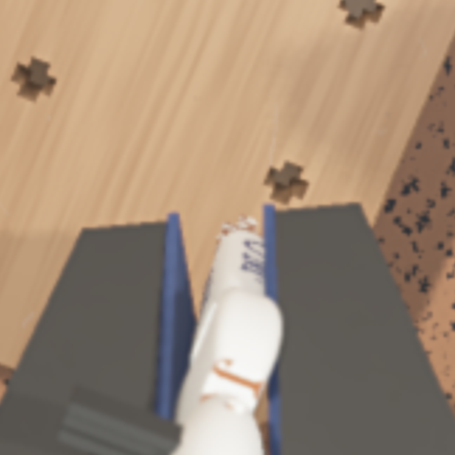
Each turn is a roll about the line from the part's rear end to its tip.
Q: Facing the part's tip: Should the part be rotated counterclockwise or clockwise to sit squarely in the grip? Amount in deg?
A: clockwise, 27°
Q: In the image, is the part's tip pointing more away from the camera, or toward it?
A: away
